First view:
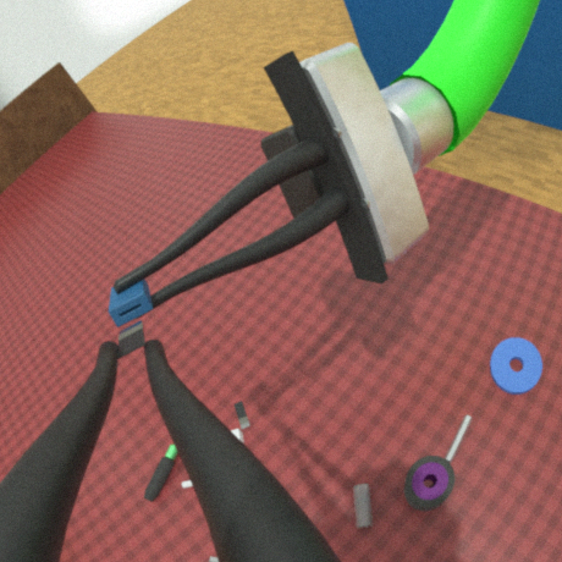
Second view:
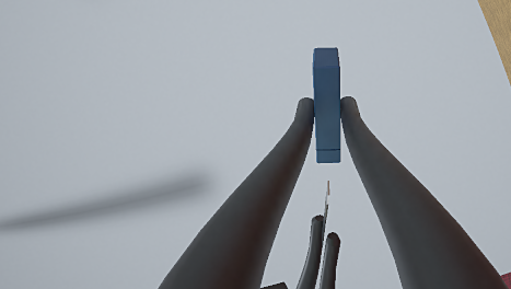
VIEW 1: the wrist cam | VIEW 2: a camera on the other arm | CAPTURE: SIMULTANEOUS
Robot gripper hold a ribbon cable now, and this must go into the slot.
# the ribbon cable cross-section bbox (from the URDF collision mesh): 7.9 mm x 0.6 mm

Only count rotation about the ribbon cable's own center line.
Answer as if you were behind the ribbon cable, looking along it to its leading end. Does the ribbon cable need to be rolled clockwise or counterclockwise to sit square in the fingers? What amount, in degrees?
clockwise, 27°
